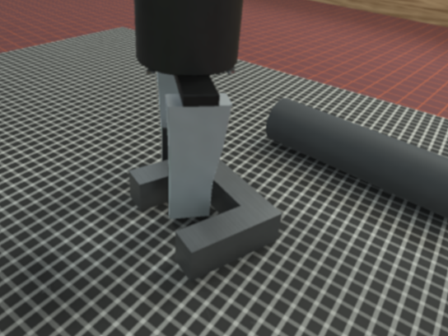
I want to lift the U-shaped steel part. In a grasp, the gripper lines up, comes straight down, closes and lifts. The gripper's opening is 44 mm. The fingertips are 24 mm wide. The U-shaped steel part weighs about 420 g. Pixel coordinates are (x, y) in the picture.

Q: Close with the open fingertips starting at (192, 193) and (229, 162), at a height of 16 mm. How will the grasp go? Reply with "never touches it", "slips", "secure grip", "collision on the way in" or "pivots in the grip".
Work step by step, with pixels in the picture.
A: Way in: clear.
The fingers overlap it by 5 mm from their tips.
Width at the pads: 26 mm
Once gripped, the pads press on it head-on.
Weight: about 420 g
Center of mass: (208, 201), 21 mm horizontally from the middle of where it's gripped
The pads can hold that.
Answer: secure grip
